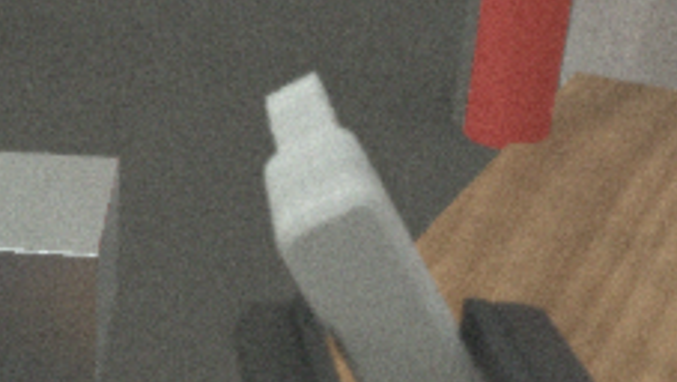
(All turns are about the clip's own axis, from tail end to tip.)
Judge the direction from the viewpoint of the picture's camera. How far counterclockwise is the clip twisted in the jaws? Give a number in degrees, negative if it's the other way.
+32
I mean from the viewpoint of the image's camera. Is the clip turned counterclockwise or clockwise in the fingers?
counterclockwise
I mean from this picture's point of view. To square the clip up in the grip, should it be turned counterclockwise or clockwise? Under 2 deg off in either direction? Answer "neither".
clockwise
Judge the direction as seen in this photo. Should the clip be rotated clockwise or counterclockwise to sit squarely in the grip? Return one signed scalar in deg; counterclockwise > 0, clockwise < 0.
-32
